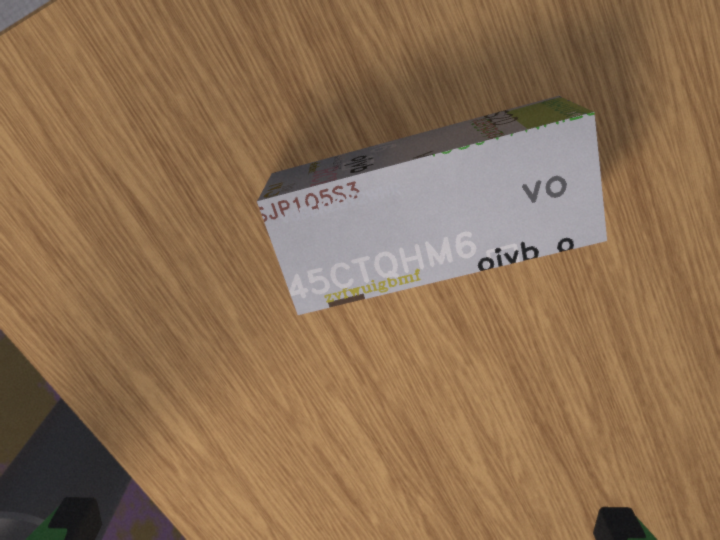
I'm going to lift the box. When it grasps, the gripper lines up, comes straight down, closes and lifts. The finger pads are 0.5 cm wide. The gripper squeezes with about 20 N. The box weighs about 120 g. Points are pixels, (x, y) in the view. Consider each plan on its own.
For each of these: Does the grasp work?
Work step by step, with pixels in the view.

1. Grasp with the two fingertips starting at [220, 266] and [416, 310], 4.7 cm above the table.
Way in: clear.
The fingers overlap it by 0.2 cm from their tips.
They meet a corner or a slope.
That's too steep for friction to hold.
Answer: No.

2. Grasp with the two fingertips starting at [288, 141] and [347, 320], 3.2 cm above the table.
Way in: clear.
The fingers overlap it by 1.7 cm from their tips.
Width at the pads: 6.1 cm
Once gripped, the pads press on it head-on.
Weight: about 120 g
Center of mass: [428, 204], 5.7 cm horizontally from the middle of where it's gripped
The pads can hold that.
Answer: Yes.

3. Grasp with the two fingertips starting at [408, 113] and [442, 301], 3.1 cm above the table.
Way in: clear.
The fingers overlap it by 1.8 cm from their tips.
Width at the pads: 6.2 cm
Once gripped, the pads press on it head-on.
Weight: about 120 g
Center of mass: [428, 204], 0.3 cm horizontally from the middle of where it's gripped
The pads can hold that.
Answer: Yes.

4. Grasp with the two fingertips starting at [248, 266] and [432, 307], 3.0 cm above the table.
Way in: clear.
The fingers overlap it by 2.0 cm from their tips.
They meet a corner or a slope.
That's too steep for friction to hold.
Answer: No.

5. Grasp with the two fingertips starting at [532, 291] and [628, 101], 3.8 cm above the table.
Way in: clear.
The fingers overlap it by 1.1 cm from their tips.
They meet a corner or a slope.
That's too steep for friction to hold.
Answer: No.

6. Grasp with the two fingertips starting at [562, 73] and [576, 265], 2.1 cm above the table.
Way in: clear.
The fingers overlap it by 2.8 cm from their tips.
Width at the pads: 6.1 cm
Once gripped, the pads press on it head-on.
Weight: about 120 g
Center of mass: [428, 204], 7.2 cm horizontally from the middle of where it's gripped
The pads can hold that.
Answer: Yes.
